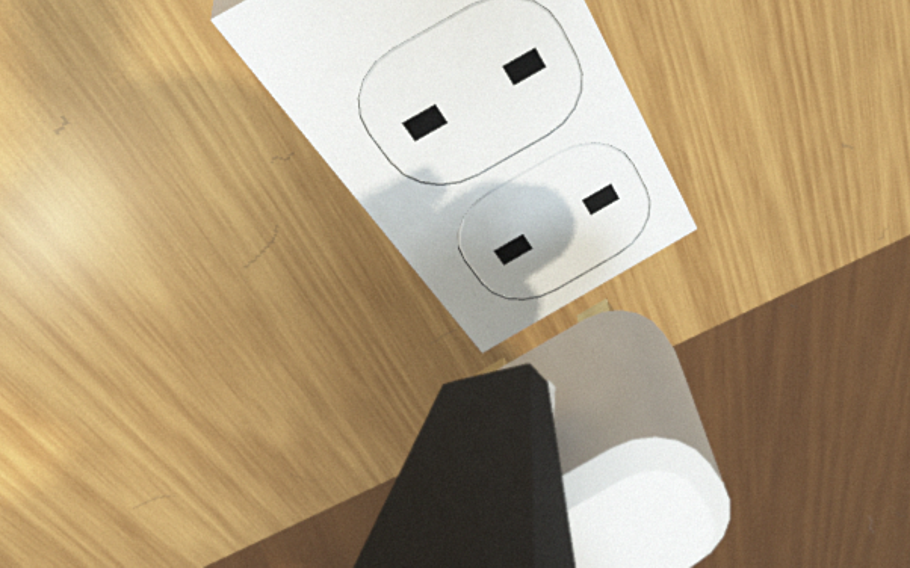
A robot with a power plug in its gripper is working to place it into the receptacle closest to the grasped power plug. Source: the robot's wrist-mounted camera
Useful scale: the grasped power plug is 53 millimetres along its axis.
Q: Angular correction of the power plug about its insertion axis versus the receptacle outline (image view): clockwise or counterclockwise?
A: clockwise
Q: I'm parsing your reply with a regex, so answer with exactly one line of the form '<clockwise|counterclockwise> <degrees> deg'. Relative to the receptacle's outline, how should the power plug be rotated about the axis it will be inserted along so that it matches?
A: clockwise 3 deg
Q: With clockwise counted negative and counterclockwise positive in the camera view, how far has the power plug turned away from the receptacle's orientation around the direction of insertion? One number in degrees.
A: +3°
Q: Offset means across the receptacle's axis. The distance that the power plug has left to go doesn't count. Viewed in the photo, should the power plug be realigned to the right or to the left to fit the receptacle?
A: Right
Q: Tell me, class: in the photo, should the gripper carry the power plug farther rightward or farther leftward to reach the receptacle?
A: It should carry it farther rightward.
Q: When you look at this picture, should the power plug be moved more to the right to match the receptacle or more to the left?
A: right
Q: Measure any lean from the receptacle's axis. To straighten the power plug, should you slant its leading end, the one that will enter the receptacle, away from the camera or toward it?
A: toward
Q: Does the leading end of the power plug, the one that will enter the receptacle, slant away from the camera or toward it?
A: away
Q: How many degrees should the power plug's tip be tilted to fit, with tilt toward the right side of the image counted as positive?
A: -7°
